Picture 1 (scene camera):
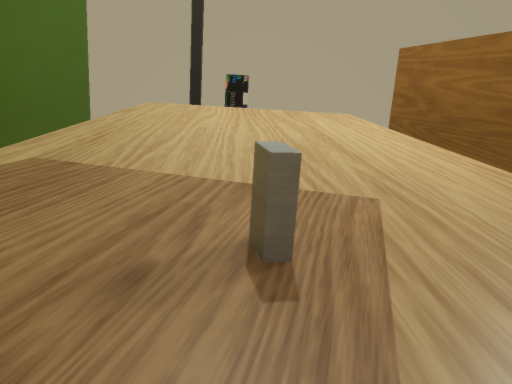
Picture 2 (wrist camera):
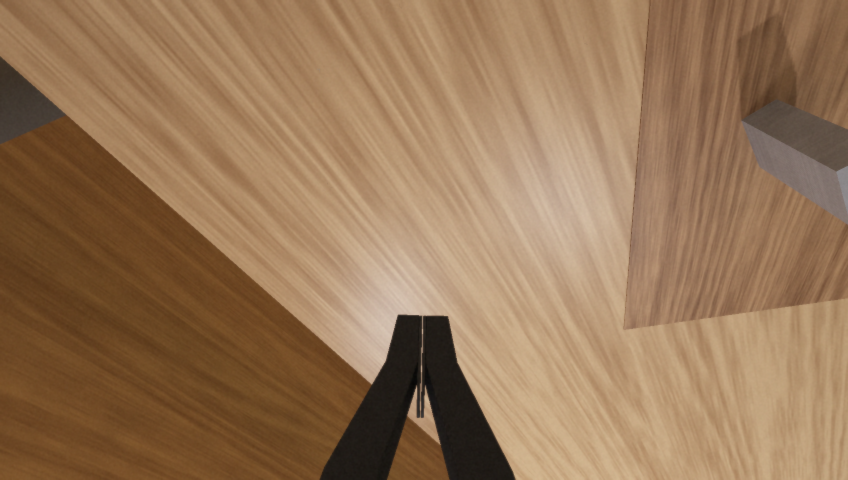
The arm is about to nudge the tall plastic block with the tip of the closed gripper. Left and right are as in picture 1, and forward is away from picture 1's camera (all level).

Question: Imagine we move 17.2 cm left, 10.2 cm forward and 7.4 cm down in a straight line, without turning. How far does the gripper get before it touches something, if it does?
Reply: All the way
